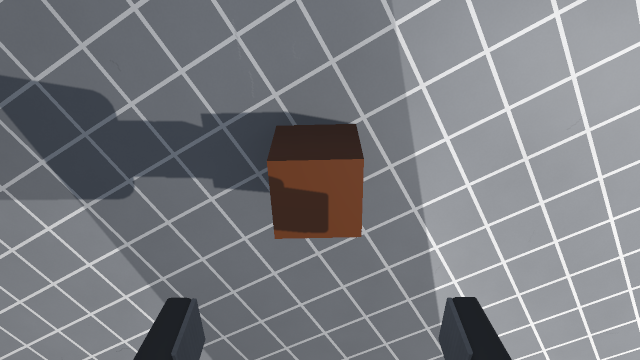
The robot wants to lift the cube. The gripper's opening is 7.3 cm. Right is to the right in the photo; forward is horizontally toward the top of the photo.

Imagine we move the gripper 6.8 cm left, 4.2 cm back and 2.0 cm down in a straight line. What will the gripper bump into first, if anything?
Nothing
